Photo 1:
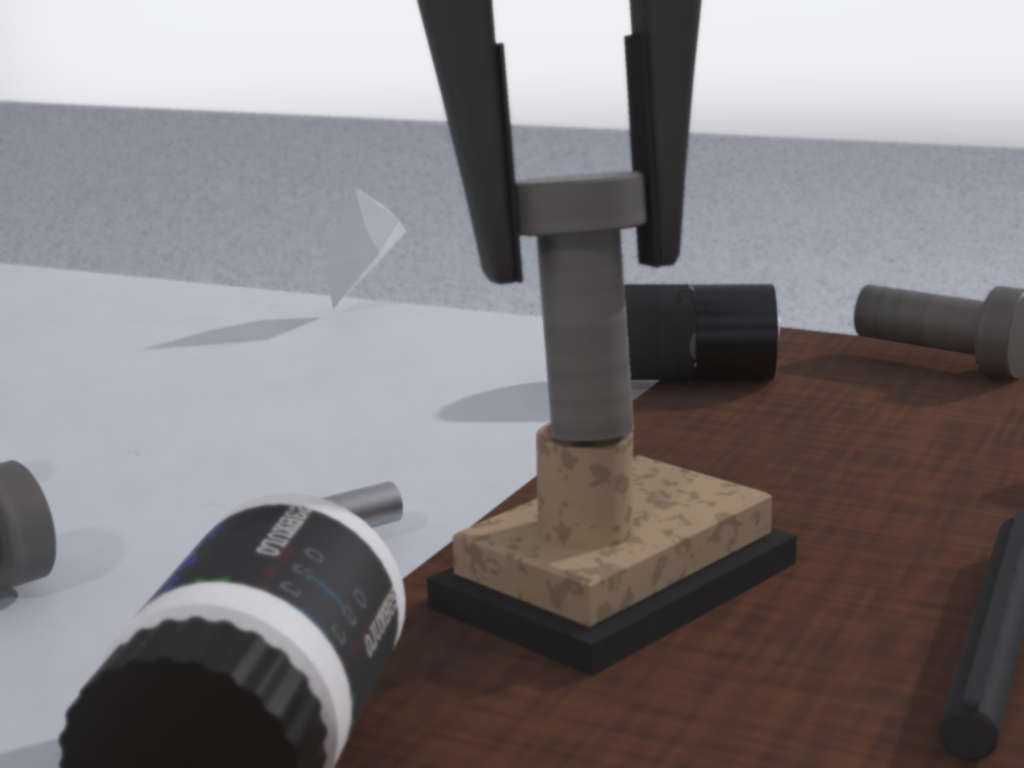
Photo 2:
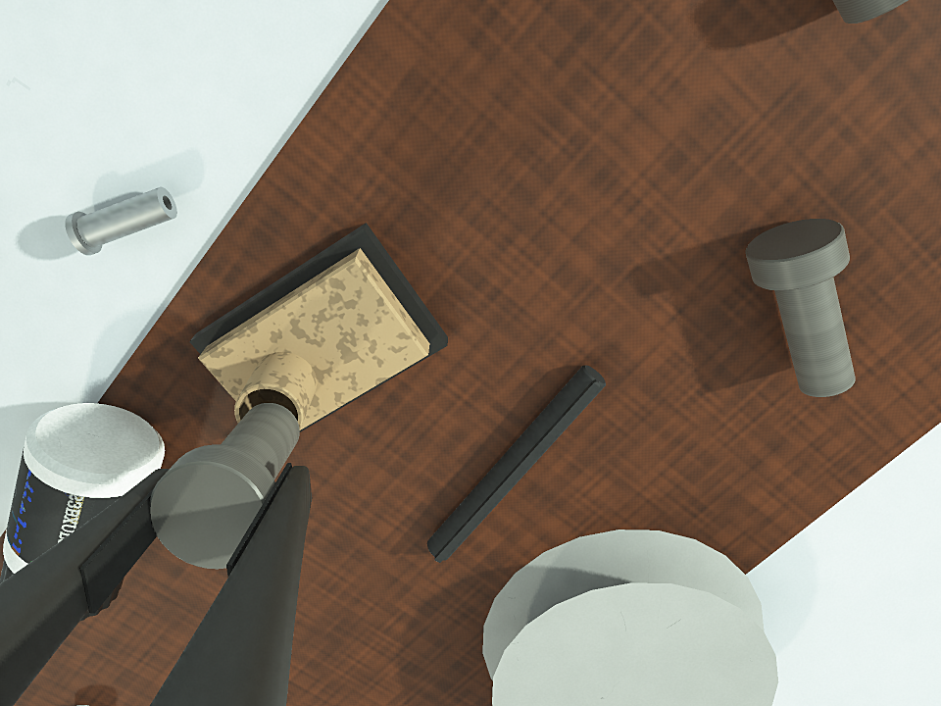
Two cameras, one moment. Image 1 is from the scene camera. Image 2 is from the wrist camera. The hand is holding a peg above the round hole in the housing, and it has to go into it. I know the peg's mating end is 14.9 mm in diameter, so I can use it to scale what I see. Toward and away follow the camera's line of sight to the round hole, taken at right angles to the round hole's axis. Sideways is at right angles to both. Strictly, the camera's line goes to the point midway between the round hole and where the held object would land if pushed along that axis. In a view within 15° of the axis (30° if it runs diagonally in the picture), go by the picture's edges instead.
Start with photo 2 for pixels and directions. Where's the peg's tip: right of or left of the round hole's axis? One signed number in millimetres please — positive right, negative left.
2.1
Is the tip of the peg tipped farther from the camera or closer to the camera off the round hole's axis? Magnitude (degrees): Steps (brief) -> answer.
Tip at (271, 429)
30 mm back along its center line: (233, 482)
If it were straight, that would be at (238, 499)
The difference has a component of 13.1 px closer to the camera
At about 3.67 px/mm, that's 13.1 / 3.67 = 3.6 mm
Its tail end leans asin(3.6 / 30) = 7° that way, so its tip points farther from the camera
Final answer: 7 degrees farther
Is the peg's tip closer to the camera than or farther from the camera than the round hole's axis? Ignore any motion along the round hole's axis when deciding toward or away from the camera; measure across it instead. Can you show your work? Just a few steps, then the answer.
Photo 2: tip at (271, 429), round hole at (268, 414)
Photo 1: tip at (592, 431), round hole at (584, 432)
Let g be the gap along the axis, d the offset away from photo 2's camera, and s the offset to the right in photo 2
s ≈ 2.1 mm
In photo 2 it looks 3.2 mm out along the axis: 0.55 g + 0.84 d - 0.01 s = 3.2
In photo 1 it looks 0.0 mm out along the axis: 0.94 g - 0.33 d - 0.07 s = 0.0
Solving: g = 1.2 mm, d = 3.0 mm
Final answer: Farther
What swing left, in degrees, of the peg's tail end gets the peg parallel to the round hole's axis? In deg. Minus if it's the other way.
-5
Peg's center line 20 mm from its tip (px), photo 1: (584, 321)
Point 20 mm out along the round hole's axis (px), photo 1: (583, 326)
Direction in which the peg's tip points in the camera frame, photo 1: [0.08, 0.98, 0.17]
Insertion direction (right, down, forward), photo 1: [0.02, 0.95, 0.31]
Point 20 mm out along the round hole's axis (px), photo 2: (247, 457)
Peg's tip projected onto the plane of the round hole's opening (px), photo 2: (272, 427)
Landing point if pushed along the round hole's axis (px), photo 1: (592, 438)
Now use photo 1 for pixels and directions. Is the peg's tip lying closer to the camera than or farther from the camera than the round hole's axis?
Closer
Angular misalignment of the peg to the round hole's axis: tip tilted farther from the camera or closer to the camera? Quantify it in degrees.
8 degrees closer
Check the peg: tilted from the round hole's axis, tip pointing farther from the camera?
No
